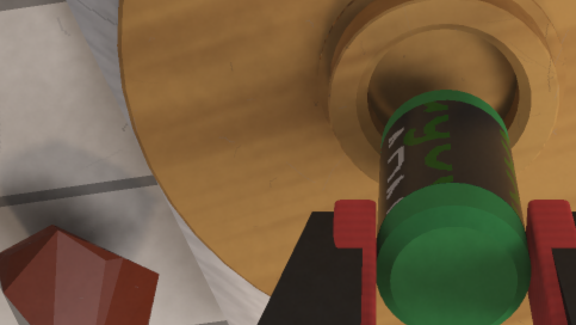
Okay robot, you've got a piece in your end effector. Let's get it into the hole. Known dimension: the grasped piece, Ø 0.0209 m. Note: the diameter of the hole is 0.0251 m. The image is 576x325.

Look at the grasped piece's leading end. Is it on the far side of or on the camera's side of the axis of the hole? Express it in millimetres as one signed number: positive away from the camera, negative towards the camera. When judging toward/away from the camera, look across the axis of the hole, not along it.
6.1
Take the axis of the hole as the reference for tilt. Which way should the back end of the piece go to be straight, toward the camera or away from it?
Away from the camera, by 3°.
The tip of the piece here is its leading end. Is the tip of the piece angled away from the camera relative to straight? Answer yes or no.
yes
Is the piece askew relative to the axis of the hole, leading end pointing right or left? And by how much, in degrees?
Right, 1 degree
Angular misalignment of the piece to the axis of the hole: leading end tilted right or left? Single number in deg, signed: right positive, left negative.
1
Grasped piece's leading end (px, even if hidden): (444, 142)
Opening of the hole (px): (443, 103)
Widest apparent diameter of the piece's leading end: 102 px
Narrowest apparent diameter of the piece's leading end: 91 px
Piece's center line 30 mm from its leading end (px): (451, 241)
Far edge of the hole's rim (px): (449, 168)
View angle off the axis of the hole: 29 degrees
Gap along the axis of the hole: 2.0 mm
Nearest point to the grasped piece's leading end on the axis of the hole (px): (444, 109)
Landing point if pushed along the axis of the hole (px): (444, 135)
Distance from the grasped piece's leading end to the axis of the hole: 6.1 mm
